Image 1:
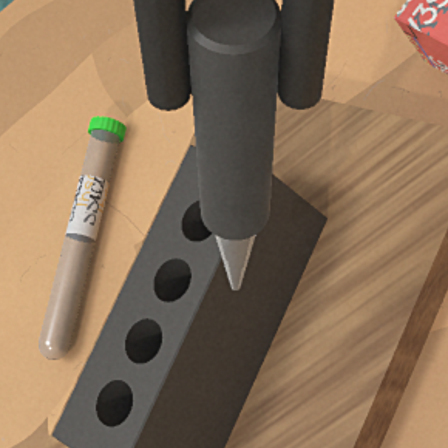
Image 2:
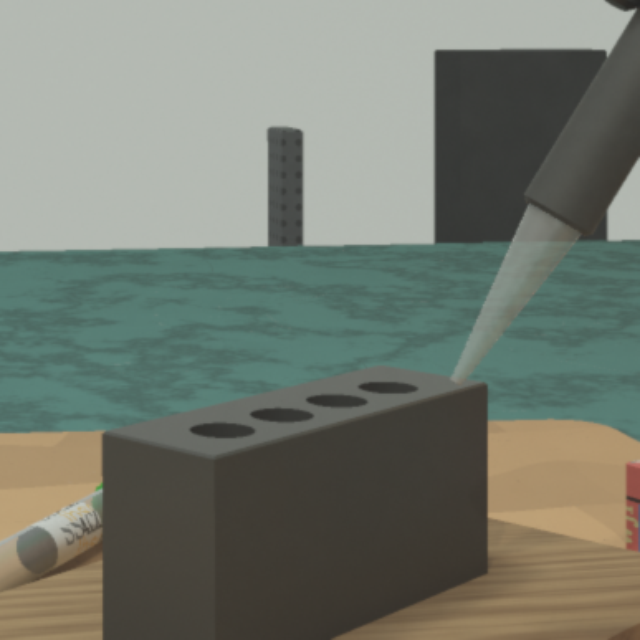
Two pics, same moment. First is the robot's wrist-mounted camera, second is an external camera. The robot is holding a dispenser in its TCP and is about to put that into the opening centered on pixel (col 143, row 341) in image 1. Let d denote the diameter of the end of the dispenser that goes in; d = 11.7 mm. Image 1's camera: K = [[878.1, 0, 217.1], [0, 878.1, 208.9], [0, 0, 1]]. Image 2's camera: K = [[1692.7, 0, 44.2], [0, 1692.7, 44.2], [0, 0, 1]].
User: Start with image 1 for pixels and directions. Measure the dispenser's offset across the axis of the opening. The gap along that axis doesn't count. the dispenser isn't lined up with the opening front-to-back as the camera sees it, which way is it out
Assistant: forward, toward the camera

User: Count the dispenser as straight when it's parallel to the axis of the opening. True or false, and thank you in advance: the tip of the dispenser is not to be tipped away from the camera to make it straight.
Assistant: True
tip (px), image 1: (235, 286)
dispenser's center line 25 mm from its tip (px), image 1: (235, 241)
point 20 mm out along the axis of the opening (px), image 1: (99, 323)
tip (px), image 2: (455, 382)
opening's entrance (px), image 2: (281, 415)
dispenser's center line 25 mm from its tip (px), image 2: (519, 278)
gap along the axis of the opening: 0.0069 m
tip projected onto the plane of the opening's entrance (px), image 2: (455, 416)
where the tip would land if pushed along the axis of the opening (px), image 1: (248, 293)

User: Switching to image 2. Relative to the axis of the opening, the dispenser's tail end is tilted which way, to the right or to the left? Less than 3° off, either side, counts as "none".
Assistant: right
